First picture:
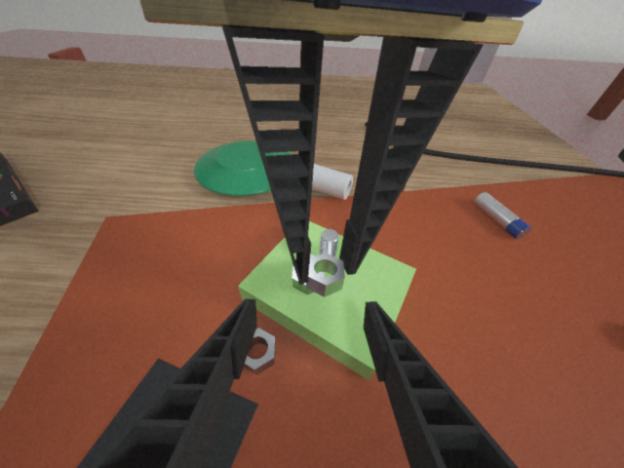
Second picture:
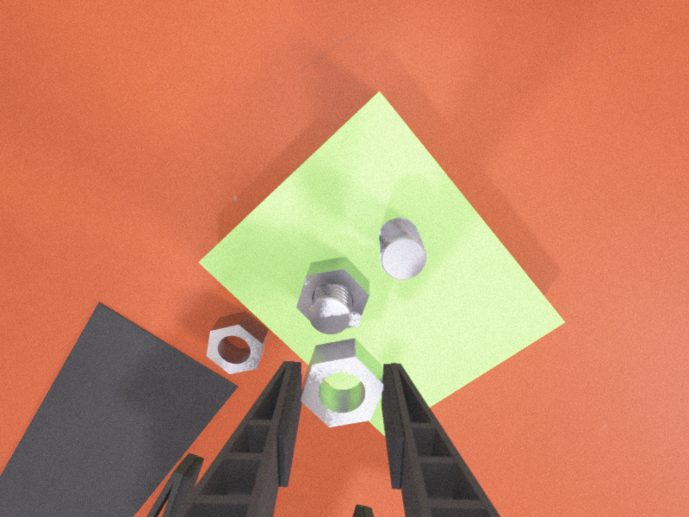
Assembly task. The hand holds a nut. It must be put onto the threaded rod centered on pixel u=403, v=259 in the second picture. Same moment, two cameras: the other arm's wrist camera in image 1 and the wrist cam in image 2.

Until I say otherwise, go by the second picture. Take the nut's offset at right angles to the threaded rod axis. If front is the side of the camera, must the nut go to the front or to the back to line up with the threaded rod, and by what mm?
To the front, 32.6 mm.
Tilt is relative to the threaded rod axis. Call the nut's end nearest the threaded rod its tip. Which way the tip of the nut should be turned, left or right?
It should be turned to the right.
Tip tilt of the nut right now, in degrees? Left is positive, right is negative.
+3.0°
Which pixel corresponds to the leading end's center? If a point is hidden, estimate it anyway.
[342, 370]
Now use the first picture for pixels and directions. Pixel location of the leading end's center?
[323, 280]
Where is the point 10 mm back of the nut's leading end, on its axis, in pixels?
[325, 268]
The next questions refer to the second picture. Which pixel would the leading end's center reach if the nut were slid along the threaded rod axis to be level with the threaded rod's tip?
[342, 366]
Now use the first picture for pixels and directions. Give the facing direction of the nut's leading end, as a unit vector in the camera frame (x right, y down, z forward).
[-0.06, 0.76, 0.65]
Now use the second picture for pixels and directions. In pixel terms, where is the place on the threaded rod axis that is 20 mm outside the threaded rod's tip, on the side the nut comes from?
[411, 295]
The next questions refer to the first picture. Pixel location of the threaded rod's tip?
[330, 235]
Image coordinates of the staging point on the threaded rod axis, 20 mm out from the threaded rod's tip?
[333, 211]
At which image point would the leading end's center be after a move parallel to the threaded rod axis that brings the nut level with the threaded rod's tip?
[323, 282]
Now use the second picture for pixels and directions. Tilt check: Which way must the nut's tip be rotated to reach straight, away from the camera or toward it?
The tip must be rotated 4.4° toward the camera.
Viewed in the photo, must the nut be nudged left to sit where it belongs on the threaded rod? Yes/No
No
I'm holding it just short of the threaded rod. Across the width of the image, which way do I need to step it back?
To the right.
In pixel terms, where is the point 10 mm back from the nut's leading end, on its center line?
[341, 392]
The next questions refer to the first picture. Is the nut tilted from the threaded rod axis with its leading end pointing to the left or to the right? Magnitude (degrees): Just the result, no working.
left, 0.6°
